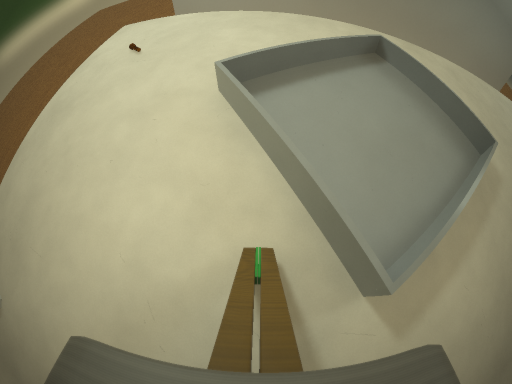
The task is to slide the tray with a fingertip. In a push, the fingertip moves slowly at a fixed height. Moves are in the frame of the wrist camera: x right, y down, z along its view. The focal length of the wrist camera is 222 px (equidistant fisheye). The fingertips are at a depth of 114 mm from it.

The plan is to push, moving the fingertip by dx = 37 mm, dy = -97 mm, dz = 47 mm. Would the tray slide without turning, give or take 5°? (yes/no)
no

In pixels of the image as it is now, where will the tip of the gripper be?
[305, 108]

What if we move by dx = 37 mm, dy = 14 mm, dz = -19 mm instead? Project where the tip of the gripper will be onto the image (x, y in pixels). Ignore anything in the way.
[336, 286]

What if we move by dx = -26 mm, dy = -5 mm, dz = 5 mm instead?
[210, 238]

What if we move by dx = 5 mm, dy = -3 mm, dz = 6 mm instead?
[267, 242]

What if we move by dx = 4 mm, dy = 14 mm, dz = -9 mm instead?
[266, 281]
